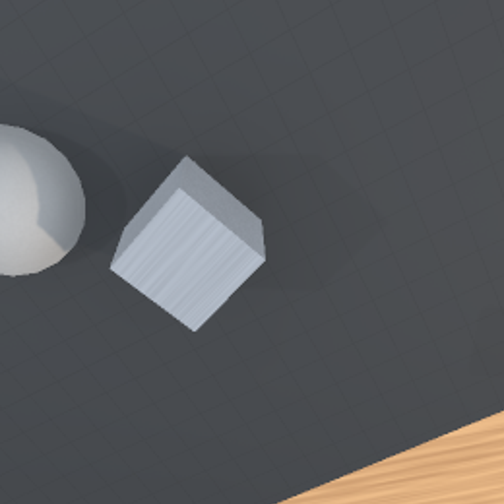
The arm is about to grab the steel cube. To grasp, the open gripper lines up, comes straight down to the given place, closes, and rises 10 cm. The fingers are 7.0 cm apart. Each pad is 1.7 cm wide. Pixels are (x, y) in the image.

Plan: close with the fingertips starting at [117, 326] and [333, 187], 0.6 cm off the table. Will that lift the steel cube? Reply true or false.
true
